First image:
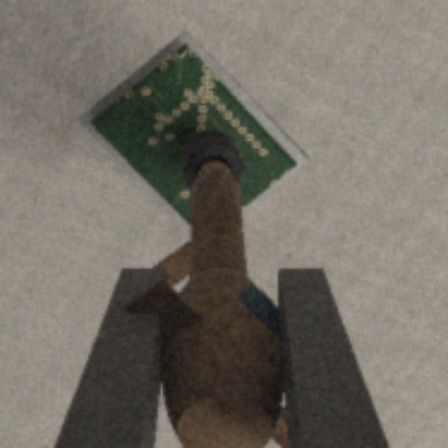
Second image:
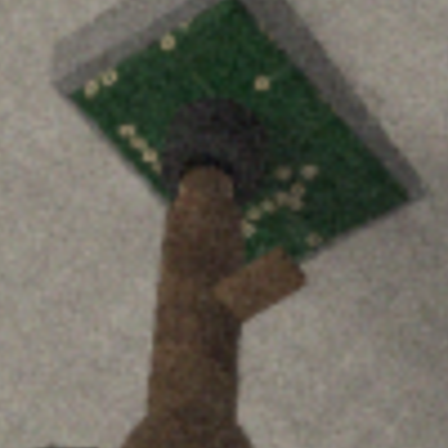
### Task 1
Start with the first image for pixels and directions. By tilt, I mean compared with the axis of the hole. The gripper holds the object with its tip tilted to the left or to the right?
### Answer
The tip is tilted to the right.
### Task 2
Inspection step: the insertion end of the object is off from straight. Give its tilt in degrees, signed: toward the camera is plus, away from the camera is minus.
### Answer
2°
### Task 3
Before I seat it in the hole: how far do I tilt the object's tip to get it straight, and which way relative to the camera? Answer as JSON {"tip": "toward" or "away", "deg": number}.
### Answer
{"tip": "away", "deg": 2}
